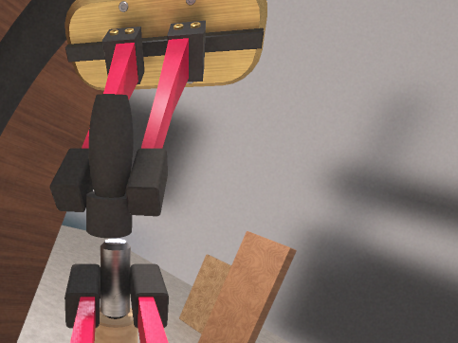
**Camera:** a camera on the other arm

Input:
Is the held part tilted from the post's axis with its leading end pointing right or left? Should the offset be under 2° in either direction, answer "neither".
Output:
neither

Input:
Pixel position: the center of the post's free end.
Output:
(115, 241)

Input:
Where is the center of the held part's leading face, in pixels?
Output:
(109, 231)

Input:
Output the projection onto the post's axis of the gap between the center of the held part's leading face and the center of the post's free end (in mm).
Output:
3 mm

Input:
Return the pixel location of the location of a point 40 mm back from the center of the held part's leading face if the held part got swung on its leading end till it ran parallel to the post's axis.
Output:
(109, 103)

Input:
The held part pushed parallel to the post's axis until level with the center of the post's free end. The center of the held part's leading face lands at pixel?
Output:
(109, 241)
